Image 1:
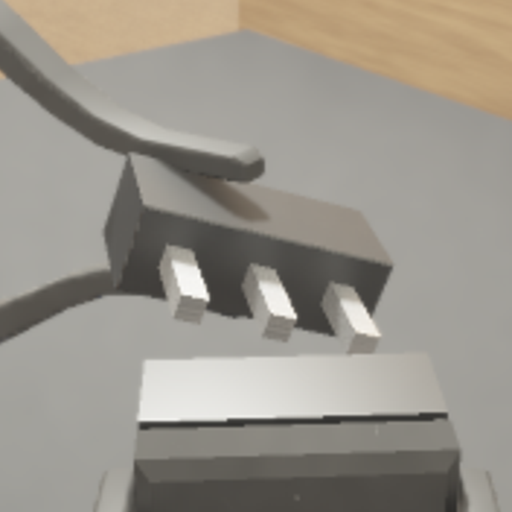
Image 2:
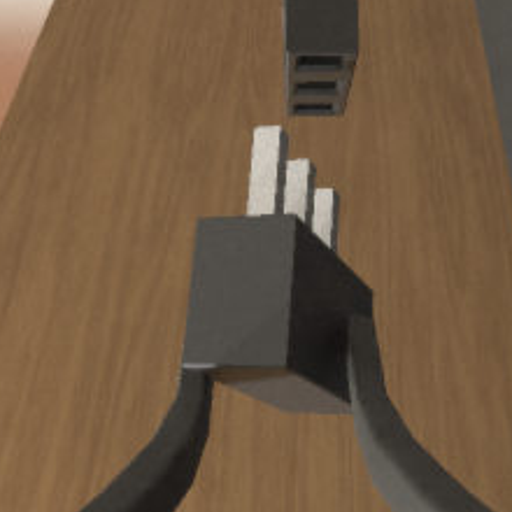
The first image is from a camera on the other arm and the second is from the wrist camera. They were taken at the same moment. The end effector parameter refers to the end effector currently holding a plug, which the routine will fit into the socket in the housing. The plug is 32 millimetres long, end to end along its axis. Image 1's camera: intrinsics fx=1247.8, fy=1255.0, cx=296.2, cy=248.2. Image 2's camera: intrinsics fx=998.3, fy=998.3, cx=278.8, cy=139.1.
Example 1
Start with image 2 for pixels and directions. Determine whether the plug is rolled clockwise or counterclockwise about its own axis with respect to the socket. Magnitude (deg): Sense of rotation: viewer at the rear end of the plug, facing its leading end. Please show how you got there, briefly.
Across its leading end, its midline runs from x=288, y=165 to x=312, y=163
Matched to the socket, that would run from x=288, y=163 to x=313, y=165
So it's rolled about 20° counterclockwise
Answer: Counterclockwise, 20 deg
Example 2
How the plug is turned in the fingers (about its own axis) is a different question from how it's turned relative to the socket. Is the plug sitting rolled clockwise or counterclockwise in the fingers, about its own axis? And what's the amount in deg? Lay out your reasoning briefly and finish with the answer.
Across its leading end, its midline runs from x=288, y=165 to x=312, y=163
Square in the fingers, that would run from x=288, y=163 to x=313, y=165
So it's rolled about 19° counterclockwise
Answer: Counterclockwise, 19 deg
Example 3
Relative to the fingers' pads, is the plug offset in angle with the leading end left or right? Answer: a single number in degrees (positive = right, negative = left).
+5
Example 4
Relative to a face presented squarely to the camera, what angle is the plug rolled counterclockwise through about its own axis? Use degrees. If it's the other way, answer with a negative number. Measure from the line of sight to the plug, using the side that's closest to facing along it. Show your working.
Across its leading end, its midline runs from x=288, y=165 to x=312, y=163
Square to the camera, that would run from x=288, y=163 to x=313, y=165
So it's rolled about 20° counterclockwise
Answer: +20
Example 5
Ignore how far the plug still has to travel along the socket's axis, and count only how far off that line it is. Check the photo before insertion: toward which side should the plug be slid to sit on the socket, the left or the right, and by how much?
The right, 2.9 mm
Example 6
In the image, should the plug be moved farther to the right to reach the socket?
Yes
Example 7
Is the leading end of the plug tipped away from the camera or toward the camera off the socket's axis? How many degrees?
Away, 10 deg
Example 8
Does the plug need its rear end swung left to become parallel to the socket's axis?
No
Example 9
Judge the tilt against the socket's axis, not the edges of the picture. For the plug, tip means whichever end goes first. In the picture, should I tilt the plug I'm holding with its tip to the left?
Yes
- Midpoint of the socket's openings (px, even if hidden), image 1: x=287, y=390
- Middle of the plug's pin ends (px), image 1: x=279, y=328
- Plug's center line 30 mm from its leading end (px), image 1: x=236, y=226
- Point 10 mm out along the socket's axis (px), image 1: x=282, y=353
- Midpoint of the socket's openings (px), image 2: x=318, y=88
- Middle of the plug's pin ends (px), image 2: x=300, y=164
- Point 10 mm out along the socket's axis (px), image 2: x=320, y=155
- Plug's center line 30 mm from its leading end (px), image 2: x=286, y=376
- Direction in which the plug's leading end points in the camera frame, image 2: [0.07, -0.92, 0.38]
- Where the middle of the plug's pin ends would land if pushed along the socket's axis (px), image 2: x=298, y=88
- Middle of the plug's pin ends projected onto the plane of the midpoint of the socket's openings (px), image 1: x=283, y=369
